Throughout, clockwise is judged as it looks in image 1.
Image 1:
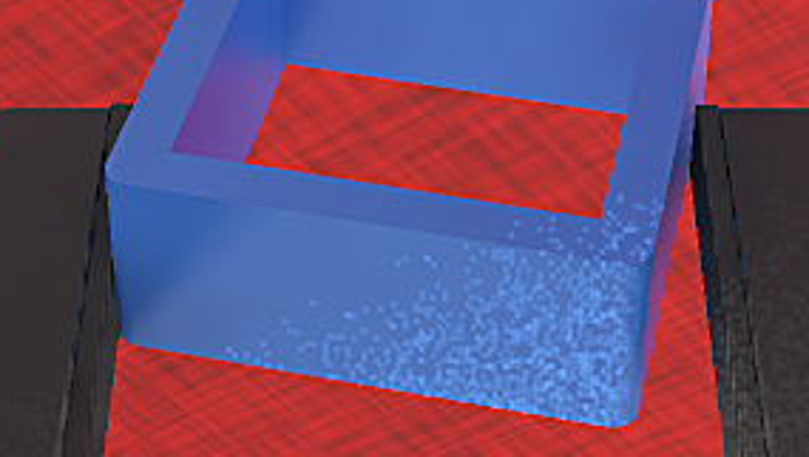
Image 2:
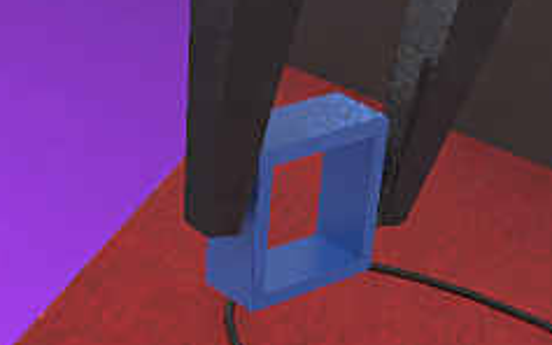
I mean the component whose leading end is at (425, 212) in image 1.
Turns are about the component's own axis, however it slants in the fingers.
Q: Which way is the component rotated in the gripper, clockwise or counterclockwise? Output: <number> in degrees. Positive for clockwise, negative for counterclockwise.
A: 12.5
